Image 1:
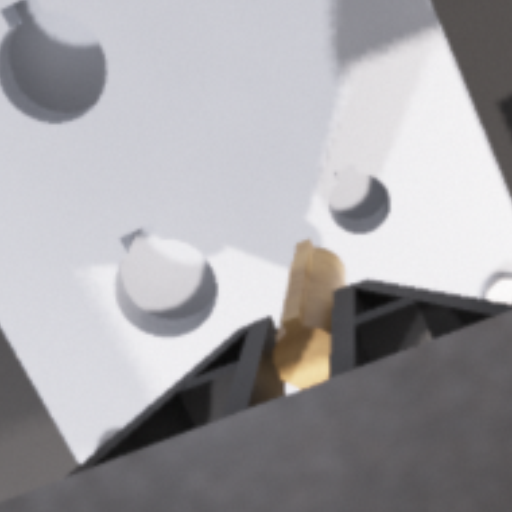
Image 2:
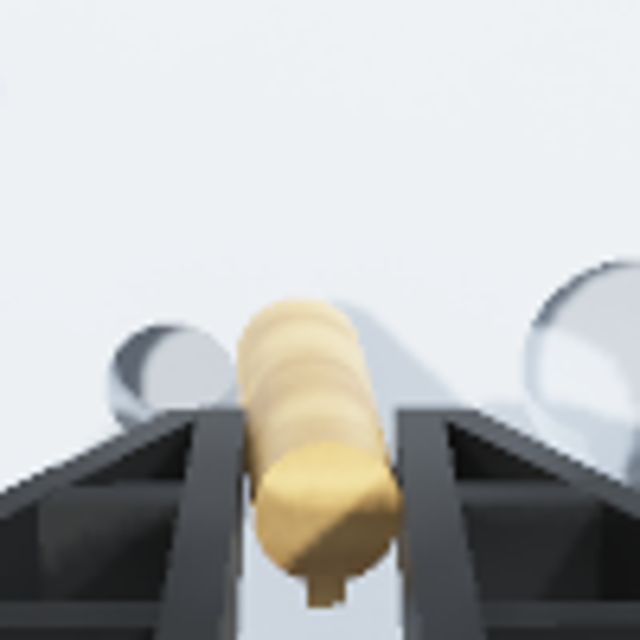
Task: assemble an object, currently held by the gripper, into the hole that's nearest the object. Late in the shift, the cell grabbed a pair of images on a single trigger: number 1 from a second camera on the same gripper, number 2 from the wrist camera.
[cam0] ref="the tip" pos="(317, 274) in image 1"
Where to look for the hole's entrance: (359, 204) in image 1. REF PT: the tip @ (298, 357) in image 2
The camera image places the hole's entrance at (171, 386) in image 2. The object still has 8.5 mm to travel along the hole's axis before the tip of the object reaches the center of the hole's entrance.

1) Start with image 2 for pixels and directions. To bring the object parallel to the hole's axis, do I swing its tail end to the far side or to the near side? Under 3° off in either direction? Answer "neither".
neither
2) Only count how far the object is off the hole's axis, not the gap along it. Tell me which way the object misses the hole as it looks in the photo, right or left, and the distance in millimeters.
Right, 7.5 millimeters
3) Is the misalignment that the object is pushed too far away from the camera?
No
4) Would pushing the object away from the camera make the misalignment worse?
No
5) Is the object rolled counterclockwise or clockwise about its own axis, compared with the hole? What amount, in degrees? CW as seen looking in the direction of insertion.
clockwise, 2°
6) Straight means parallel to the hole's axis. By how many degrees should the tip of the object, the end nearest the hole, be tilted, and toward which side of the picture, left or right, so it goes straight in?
3° to the right
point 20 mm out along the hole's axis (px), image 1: (367, 247)
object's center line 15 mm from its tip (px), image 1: (312, 316)
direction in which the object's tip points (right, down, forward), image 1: [0.06, -0.36, 0.93]
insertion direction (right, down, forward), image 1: [0.01, -0.34, 0.94]
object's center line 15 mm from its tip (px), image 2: (312, 435)
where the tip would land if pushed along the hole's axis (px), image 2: (299, 319)
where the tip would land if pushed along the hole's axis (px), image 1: (316, 255)
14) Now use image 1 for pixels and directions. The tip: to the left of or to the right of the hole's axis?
left
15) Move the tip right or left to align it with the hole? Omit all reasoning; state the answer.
right
